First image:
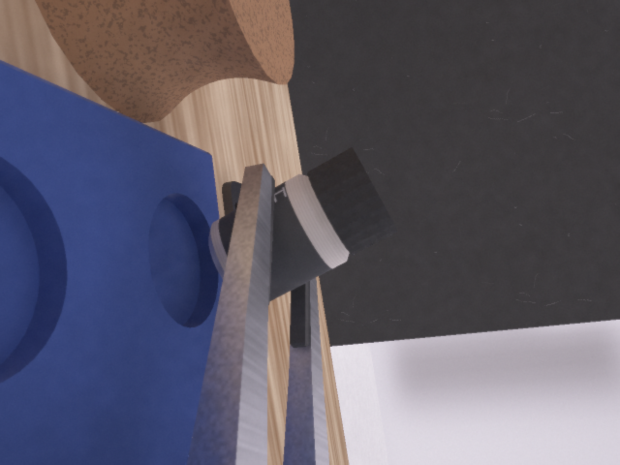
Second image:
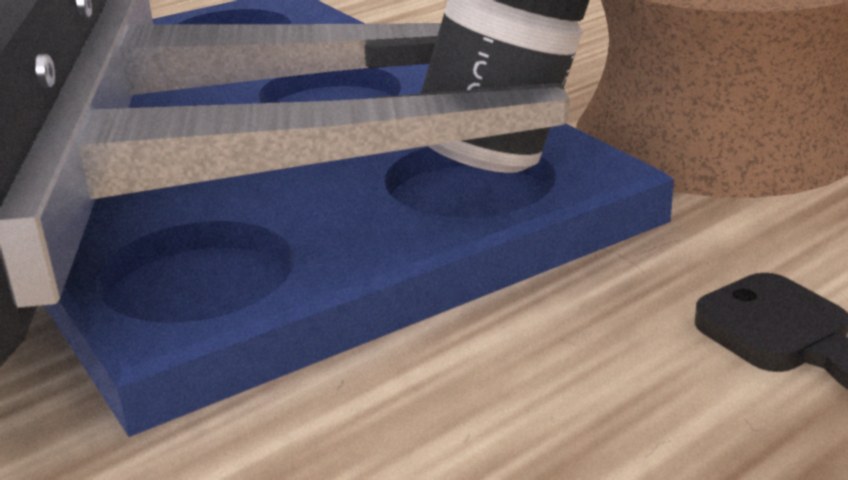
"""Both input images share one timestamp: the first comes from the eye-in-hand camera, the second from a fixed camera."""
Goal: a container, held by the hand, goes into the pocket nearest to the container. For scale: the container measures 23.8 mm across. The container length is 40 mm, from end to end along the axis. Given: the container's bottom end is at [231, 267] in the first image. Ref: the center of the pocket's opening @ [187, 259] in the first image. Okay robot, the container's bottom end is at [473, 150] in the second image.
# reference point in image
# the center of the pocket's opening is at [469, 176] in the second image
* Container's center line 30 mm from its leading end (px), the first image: [338, 209]
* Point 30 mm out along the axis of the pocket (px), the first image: [306, 241]
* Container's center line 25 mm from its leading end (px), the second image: [514, 16]
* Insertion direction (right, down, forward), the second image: [0.04, 0.87, 0.50]
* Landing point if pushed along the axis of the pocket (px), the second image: [474, 192]
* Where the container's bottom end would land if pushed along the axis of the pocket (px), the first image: [200, 271]
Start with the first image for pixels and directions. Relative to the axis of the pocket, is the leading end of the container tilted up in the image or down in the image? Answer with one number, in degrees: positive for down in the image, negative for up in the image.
19.5
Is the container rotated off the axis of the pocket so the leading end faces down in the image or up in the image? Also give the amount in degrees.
Down, 19.5°
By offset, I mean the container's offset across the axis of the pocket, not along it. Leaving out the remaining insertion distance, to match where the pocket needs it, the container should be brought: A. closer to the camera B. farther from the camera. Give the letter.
A
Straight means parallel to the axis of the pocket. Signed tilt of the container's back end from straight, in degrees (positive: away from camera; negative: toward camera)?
+4.6°
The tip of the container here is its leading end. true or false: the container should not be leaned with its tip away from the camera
false
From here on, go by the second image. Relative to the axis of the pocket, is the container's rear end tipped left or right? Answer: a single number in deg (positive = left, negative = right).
-18.1
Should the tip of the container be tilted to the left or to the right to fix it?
The tip should be tilted to the right.
